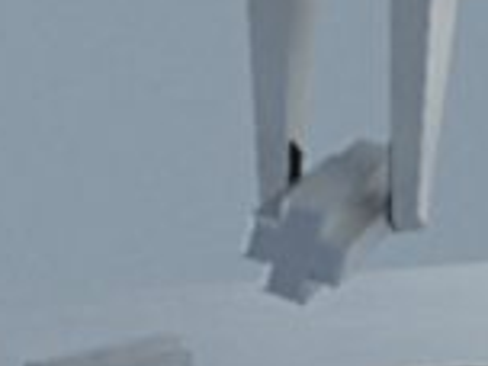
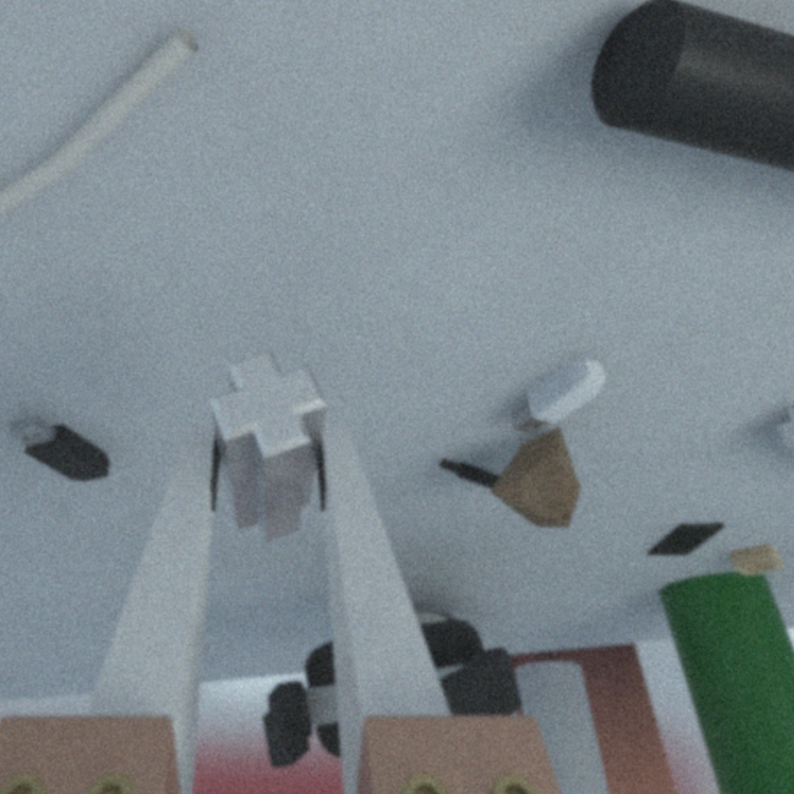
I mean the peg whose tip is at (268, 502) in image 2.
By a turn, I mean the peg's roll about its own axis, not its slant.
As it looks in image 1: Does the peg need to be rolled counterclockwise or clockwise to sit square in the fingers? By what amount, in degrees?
counterclockwise, 21°
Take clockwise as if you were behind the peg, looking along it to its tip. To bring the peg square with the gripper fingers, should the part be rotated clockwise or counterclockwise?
clockwise
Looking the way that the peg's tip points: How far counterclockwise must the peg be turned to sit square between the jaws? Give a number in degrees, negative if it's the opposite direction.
-21
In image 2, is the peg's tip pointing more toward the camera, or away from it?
away
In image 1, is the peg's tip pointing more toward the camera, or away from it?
toward
